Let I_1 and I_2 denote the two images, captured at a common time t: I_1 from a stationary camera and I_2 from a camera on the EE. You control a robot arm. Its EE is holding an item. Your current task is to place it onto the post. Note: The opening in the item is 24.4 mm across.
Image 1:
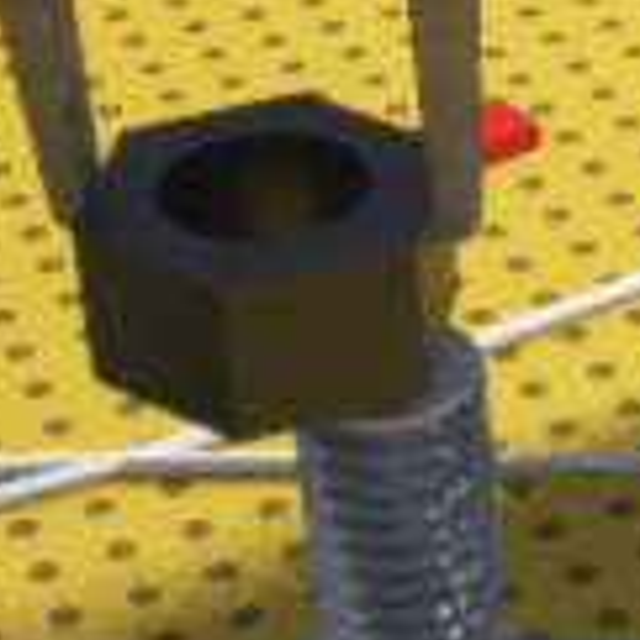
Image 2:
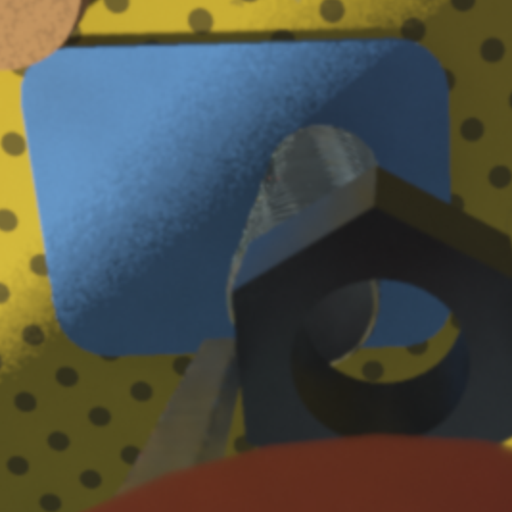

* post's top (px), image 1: (385, 363)
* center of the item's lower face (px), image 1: (280, 337)
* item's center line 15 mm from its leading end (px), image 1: (267, 226)
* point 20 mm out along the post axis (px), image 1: (370, 216)
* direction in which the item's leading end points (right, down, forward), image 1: [0.02, 0.79, 0.61]
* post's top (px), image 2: (302, 302)
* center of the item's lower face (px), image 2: (382, 309)
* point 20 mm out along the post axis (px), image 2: (293, 354)
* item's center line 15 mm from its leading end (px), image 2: (381, 348)
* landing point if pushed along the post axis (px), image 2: (382, 302)
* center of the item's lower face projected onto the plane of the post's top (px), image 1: (282, 357)
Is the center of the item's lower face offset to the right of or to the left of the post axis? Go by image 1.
left
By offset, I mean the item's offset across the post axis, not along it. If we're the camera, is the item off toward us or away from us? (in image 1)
away from us
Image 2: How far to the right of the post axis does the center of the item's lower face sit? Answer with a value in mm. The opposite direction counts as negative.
12
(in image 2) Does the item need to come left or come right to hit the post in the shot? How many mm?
Left, 12 mm
